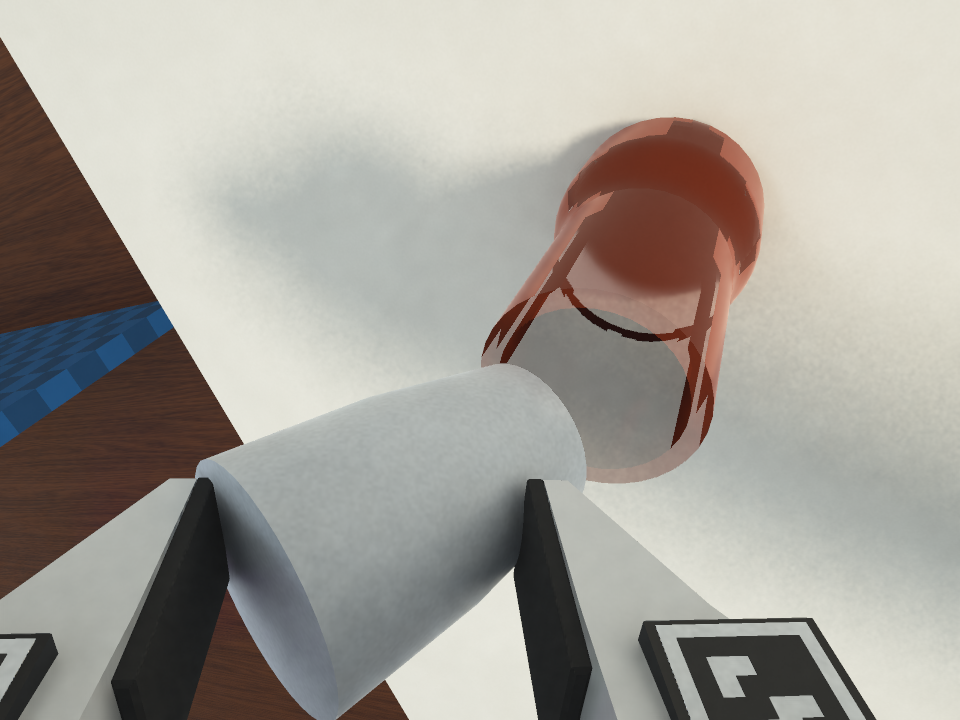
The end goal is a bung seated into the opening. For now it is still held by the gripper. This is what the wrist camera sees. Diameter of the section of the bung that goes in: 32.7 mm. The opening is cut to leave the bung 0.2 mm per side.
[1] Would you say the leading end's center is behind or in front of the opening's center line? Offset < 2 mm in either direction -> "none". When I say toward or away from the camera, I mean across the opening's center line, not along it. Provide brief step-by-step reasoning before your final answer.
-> Leading end at (523, 439), opening at (590, 393)
Gap along the axis ≈ 12.2 mm
Pushed straight in, it lands at (544, 396)
Its miss has a component of 21.2 px away from the viewer
Scale that way ≈ 4.52 px/mm
Offset = 21.2 / 4.52 = 4.7 mm
Final answer: behind
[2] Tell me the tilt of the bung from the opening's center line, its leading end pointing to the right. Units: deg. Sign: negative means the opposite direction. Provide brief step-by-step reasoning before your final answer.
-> Leading end at (523, 439)
30 mm back along its center line: (368, 528)
If it were straight, that would be at (450, 585)
The difference has a component of 101.5 px to the left
At about 7.58 px/mm, that's 101.5 / 7.58 = 13.4 mm
Its back end leans asin(13.4 / 30) = 27° that way, so its leading end points to the right
Final answer: 27
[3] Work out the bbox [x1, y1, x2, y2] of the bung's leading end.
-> [469, 363, 586, 513]
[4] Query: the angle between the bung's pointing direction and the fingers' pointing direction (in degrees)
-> 52
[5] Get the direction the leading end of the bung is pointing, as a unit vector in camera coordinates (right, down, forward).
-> [0.74, -0.33, 0.59]
